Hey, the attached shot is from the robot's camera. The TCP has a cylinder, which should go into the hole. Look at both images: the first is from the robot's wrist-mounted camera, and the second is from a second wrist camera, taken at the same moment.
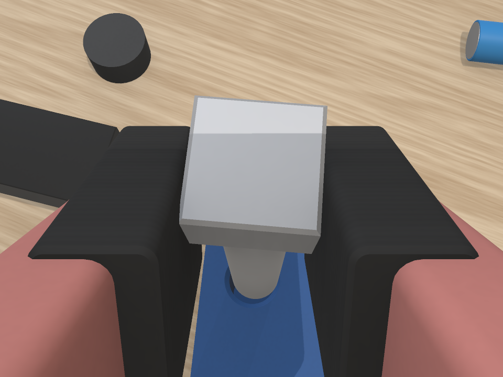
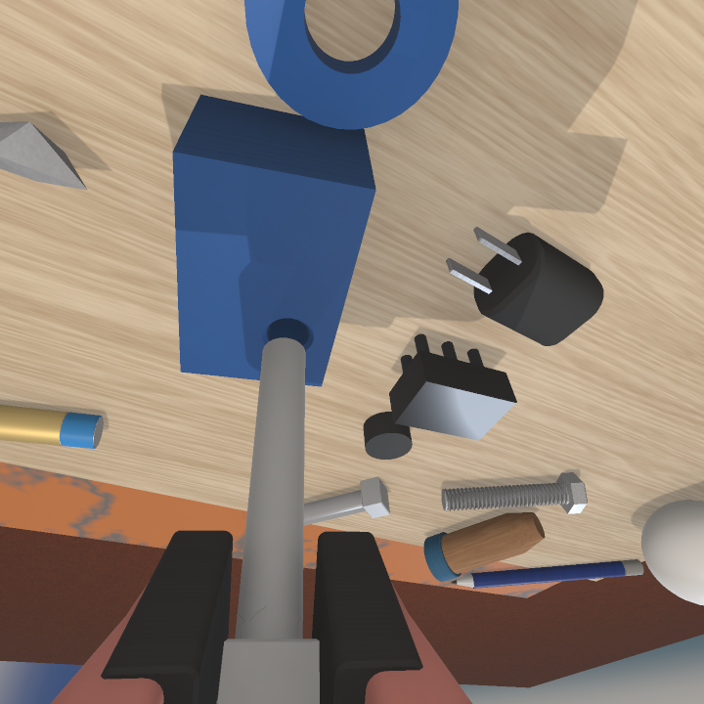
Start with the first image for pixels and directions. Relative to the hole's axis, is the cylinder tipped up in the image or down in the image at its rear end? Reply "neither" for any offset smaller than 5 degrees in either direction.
neither
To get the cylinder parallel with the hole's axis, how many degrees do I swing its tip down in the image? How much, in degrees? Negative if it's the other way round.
0
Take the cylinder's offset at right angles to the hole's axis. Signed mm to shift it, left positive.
1 mm
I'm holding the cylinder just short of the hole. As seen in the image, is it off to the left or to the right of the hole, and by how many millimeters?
To the right, 1 mm
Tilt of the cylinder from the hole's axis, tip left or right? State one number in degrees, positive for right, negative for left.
0
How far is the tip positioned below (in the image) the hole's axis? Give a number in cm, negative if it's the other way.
0.0
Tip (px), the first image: (255, 275)
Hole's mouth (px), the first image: (252, 279)
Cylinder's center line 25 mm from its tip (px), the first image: (255, 257)
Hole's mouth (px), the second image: (287, 337)
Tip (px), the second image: (284, 353)
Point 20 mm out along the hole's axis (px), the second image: (285, 391)
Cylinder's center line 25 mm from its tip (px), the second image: (280, 429)
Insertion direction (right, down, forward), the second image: [-0.05, -0.71, 0.70]
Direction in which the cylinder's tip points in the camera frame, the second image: [-0.05, -0.72, 0.70]
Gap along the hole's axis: 0.6 cm
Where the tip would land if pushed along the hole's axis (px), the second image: (285, 337)
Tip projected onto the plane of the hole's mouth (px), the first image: (255, 279)
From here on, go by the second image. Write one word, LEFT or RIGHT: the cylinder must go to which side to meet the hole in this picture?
RIGHT
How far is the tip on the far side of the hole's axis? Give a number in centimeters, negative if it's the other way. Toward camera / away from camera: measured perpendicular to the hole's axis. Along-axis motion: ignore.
0.0
